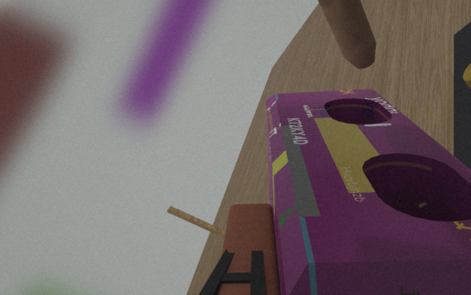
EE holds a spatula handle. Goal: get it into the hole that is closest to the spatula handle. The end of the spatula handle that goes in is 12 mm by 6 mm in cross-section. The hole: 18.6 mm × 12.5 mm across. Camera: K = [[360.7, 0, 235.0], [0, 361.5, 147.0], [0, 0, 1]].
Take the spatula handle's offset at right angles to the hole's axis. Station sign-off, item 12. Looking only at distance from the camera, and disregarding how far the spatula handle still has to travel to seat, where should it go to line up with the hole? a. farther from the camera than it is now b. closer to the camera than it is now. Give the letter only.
a
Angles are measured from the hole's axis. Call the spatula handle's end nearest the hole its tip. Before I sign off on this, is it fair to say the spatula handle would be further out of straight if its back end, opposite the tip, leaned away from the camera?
No
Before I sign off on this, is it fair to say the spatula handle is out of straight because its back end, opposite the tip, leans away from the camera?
No
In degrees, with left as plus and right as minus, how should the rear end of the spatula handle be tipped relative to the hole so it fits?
-21°
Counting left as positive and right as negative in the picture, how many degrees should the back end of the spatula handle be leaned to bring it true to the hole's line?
-21°
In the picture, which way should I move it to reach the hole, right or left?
left
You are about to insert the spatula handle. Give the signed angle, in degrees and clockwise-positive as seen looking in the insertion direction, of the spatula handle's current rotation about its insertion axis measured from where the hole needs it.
+8°
